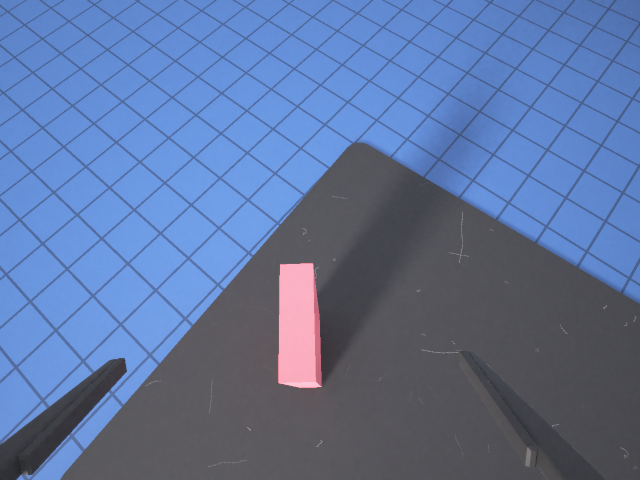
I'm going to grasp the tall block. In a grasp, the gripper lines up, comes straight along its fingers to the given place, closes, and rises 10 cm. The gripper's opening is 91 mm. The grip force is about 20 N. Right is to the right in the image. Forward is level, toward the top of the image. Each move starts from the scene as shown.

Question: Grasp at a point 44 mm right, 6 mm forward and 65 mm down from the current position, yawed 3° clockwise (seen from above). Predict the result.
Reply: A finger hits the tall block on the way in.

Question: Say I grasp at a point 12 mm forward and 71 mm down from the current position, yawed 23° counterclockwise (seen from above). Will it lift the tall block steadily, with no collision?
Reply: Yes

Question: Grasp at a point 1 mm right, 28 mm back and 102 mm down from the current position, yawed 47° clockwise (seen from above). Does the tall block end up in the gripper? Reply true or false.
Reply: false

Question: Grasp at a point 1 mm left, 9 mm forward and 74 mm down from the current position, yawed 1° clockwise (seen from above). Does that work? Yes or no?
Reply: Yes

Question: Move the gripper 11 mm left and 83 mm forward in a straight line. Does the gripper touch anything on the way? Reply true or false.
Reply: false

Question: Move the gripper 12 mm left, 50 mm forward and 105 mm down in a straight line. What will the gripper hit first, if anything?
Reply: The tall block

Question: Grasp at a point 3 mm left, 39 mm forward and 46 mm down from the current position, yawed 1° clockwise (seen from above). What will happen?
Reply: It's held firmly, and lifts cleanly.

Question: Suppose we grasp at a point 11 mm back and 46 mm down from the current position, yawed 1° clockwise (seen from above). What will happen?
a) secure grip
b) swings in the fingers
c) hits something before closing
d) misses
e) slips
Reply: d

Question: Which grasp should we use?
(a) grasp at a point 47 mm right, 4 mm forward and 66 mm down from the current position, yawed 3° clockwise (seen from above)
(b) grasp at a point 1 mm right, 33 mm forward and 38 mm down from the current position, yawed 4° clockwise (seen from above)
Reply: (b)

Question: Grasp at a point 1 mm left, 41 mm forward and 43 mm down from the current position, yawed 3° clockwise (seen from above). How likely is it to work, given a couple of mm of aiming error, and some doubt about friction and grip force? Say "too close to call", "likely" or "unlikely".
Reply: likely

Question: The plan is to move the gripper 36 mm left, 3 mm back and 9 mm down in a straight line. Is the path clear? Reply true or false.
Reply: true
